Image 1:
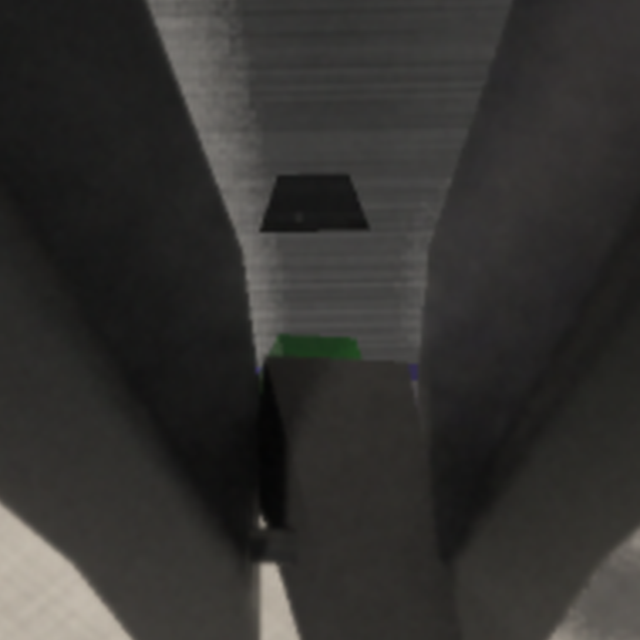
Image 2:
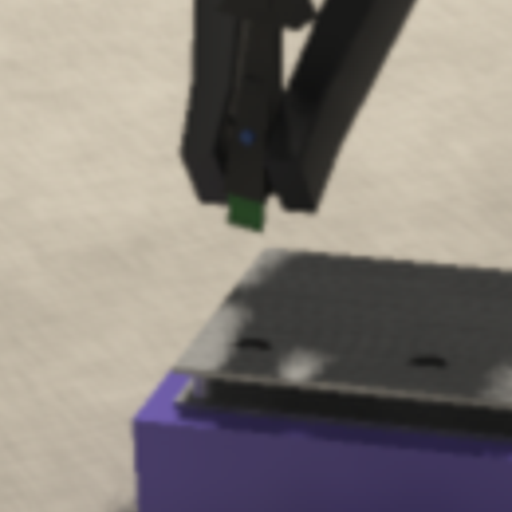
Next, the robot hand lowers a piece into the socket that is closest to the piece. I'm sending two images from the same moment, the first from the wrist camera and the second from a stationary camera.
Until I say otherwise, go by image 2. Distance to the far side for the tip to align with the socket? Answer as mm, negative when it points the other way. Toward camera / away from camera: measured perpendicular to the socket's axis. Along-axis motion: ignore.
0.0

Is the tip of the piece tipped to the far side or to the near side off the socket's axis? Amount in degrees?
Far side, 3°

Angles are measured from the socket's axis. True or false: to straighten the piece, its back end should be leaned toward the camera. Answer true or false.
false

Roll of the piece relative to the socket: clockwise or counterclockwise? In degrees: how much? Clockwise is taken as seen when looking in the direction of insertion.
Clockwise, 8°

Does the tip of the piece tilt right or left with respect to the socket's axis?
Left

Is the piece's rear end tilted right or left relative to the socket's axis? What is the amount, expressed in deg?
Right, 7°

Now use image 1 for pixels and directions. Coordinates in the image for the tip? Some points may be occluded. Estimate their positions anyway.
(313, 362)

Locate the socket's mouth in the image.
(313, 203)

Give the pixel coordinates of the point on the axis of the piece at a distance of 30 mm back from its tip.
(372, 600)

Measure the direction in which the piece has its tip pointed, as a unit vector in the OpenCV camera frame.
[-0.13, -0.64, 0.76]

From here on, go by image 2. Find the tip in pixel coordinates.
(249, 225)

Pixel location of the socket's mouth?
(253, 343)

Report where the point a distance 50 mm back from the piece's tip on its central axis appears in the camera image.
(266, 20)

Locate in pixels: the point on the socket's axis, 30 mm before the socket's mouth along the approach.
(249, 224)

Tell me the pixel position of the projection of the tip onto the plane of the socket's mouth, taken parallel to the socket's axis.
(253, 343)

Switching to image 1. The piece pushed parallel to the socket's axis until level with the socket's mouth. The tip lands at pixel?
(313, 203)

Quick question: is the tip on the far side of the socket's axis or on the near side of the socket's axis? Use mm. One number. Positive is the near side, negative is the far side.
0.0
